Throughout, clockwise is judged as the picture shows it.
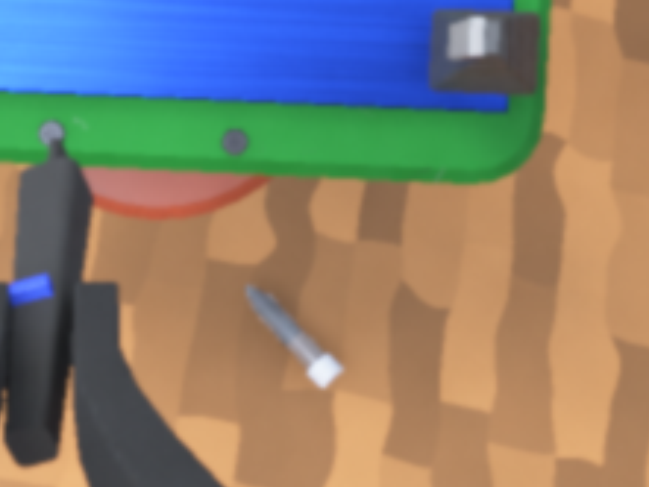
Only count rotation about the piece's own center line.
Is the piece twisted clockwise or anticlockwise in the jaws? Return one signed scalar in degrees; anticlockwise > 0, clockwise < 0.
+21

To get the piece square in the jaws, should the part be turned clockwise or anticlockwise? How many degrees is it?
clockwise, 21°
